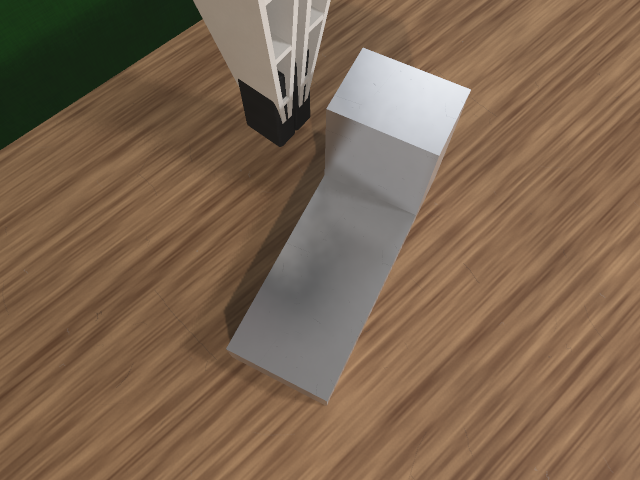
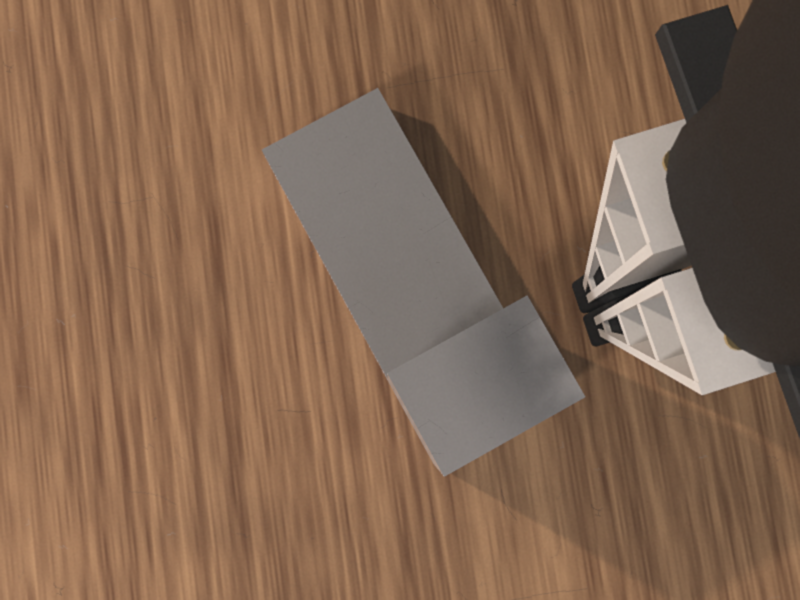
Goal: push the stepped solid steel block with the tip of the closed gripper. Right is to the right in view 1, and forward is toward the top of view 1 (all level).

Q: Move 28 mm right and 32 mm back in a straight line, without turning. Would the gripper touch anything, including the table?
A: Yes.
